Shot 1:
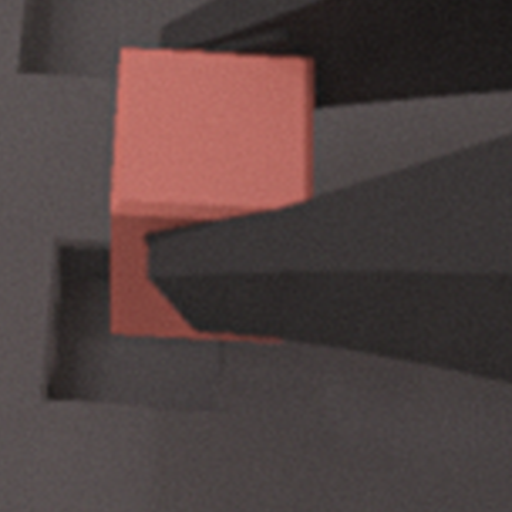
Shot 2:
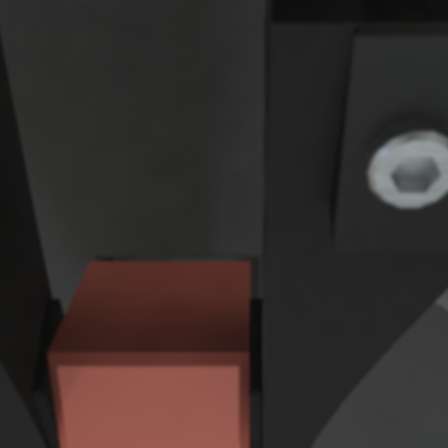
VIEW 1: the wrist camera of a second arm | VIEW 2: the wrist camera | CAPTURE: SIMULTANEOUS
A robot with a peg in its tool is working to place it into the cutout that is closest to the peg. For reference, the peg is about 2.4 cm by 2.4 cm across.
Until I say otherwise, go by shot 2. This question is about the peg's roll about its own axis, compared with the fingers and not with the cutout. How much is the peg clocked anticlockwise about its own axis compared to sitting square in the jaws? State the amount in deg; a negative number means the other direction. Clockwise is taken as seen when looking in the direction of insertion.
0
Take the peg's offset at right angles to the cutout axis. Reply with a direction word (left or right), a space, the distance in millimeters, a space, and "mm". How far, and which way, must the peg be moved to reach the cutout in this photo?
right 1 mm
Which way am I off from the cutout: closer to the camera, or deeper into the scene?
Closer to the camera.
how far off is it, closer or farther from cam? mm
closer, 8 mm
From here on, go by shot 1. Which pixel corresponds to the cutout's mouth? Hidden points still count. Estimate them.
[139, 322]
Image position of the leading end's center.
[199, 267]
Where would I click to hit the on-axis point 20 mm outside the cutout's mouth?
[141, 259]
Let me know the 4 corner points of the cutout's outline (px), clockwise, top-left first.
[59, 243], [227, 251], [223, 406], [46, 397]
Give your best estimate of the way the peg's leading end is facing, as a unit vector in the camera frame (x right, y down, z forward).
[-0.02, 0.39, 0.92]
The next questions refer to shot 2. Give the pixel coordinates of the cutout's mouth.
[183, 331]
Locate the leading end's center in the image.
[174, 332]
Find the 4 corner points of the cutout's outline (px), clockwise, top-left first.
[101, 259], [258, 258], [258, 398], [115, 398]
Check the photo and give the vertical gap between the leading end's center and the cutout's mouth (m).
0.019
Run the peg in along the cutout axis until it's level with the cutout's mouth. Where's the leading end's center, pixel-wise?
[182, 288]
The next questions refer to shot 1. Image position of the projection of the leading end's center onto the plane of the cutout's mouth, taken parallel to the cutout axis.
[192, 327]
